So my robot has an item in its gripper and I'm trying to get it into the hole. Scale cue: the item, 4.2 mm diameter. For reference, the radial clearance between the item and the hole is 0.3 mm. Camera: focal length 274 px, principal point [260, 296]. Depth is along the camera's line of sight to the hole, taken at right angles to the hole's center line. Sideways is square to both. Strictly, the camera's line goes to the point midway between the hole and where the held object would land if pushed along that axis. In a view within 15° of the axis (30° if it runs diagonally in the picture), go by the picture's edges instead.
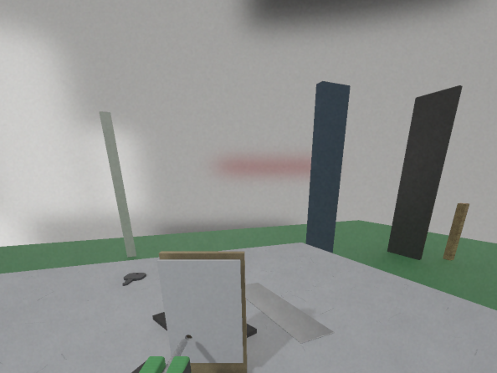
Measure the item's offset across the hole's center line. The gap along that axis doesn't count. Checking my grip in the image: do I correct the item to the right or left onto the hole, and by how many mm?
Right, 1 mm
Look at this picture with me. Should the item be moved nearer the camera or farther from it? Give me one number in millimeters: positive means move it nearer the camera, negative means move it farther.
-3 mm
